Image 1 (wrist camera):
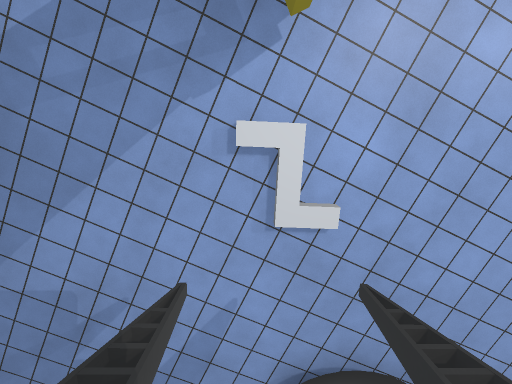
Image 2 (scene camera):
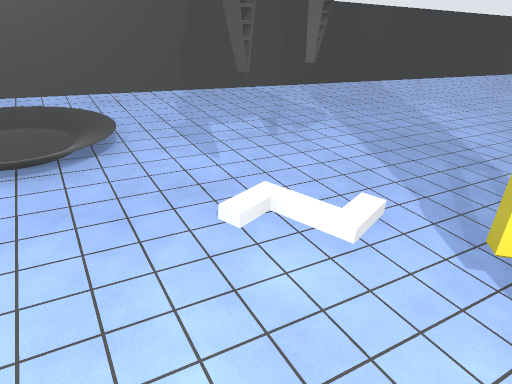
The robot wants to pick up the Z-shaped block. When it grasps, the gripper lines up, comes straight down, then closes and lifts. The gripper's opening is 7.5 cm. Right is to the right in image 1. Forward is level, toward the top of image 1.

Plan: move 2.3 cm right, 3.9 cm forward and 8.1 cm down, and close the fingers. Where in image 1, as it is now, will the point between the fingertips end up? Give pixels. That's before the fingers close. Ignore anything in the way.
(295, 174)

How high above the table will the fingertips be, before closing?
0.6 cm

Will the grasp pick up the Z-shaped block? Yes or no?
Yes
